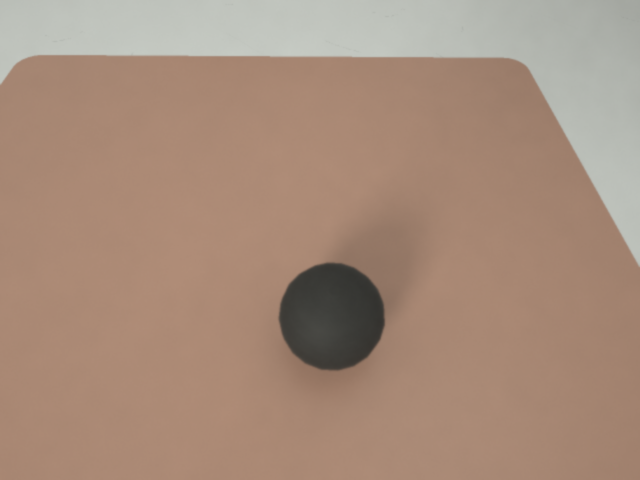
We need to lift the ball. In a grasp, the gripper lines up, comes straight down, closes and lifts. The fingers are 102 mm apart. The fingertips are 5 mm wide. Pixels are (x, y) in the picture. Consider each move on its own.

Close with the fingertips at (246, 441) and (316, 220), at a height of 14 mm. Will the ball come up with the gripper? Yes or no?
No

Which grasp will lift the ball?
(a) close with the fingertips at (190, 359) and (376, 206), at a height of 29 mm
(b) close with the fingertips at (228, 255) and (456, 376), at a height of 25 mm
(b)

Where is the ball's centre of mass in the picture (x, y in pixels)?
(331, 315)

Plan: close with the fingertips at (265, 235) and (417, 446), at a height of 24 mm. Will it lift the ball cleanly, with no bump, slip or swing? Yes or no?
Yes

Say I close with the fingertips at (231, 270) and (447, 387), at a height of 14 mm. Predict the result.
It's held firmly, and lifts cleanly.

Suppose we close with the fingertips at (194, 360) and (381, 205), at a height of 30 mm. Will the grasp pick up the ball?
No.

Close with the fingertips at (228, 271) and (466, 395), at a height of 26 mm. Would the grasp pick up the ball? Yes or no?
Yes

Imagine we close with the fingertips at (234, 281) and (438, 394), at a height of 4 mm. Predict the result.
It's held firmly, and lifts cleanly.
